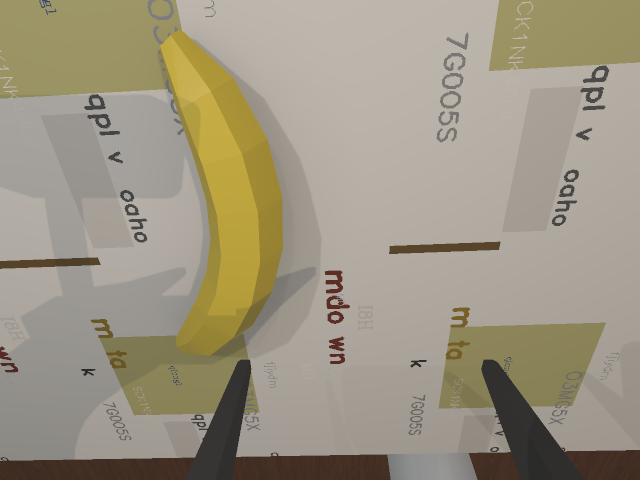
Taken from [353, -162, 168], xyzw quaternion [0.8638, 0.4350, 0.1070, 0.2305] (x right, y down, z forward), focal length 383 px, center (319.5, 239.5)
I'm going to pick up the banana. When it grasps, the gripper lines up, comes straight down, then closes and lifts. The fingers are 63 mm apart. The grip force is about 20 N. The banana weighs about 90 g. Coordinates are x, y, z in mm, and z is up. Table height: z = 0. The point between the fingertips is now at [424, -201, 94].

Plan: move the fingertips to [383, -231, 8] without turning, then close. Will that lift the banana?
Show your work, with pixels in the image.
Open fingertips: [173, 193] and [313, 192]
Their height above the table: 8 mm
Way in: clear.
The fingers overlap it by 21 mm from their tips.
Width at the pads: 33 mm
Once gripped, the pads press on it head-on.
Weight: about 90 g
Center of mass: [229, 239], 23 mm horizontally from the middle of where it's gripped
The pads can hold that.
Answer: Yes

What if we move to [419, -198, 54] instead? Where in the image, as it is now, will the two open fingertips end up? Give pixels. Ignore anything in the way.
[268, 266] and [446, 265]
